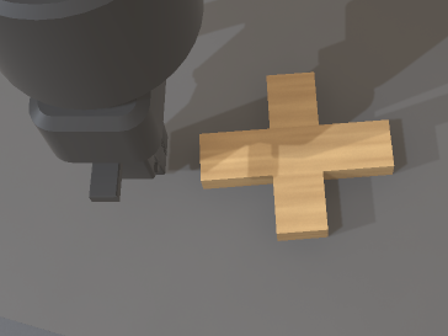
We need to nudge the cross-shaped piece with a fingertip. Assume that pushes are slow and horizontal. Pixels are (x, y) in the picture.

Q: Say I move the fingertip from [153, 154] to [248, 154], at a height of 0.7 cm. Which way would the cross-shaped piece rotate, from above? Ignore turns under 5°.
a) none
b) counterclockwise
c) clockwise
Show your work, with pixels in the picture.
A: In the picture, it goes mostly right.
The center of mass is at [296, 154].
The push's line passes through the center of mass.
Pushing right, through the center of mass, slides it with almost no turn.
Answer: a
